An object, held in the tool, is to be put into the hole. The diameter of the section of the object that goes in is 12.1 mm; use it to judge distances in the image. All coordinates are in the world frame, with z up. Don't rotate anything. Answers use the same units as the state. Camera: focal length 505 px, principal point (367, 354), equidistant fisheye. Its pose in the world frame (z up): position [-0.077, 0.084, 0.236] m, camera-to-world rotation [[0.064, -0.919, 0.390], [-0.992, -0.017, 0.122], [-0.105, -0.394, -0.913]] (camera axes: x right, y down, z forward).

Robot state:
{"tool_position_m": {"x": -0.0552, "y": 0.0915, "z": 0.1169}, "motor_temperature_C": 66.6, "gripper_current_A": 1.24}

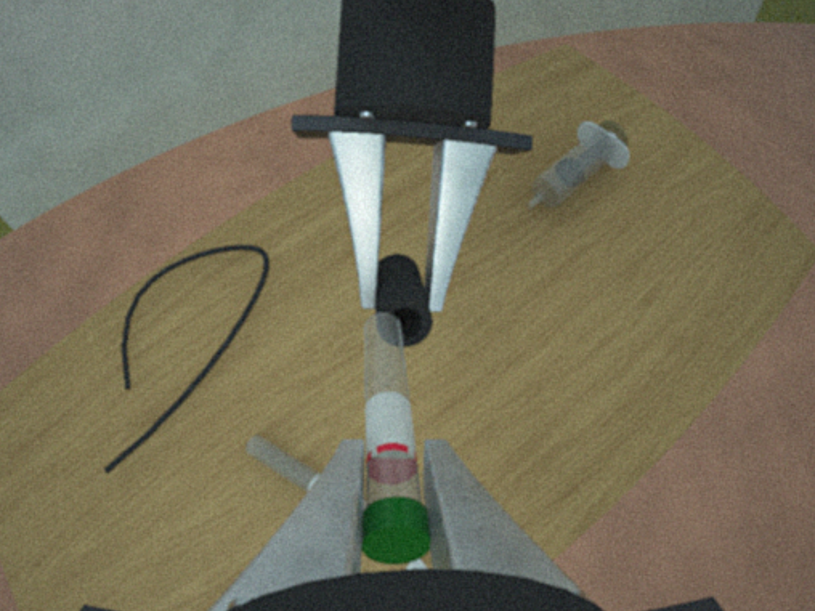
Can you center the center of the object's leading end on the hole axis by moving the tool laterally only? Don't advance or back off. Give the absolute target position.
{"x": -0.0558, "y": 0.0836, "z": 0.1140}

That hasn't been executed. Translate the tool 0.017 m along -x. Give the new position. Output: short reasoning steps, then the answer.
Now at {"x": -0.0552, "y": 0.0915, "z": 0.1169}
Move by {"x": -0.0170, "y": 0.0000, "z": 0.0000}
x: -0.0552 - 0.0170 = -0.0722
y: 0.0915 + 0.0000 = 0.0915
z: 0.1169 + 0.0000 = 0.1169
Answer: {"x": -0.0722, "y": 0.0915, "z": 0.1169}
